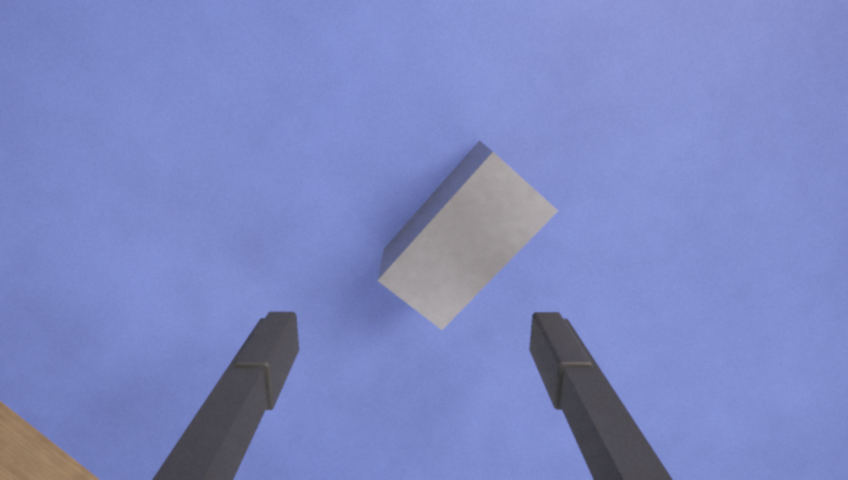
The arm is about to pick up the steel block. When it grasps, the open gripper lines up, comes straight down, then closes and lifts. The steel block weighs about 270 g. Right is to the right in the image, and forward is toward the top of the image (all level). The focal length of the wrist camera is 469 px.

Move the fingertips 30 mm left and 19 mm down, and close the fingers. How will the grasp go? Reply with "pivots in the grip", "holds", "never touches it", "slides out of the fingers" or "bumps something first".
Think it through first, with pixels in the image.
Open fingertips: [225, 305] and [433, 305]
Their height above the table: 6 mm
Way in: a finger hits the steel block at [453, 317].
Answer: bumps something first
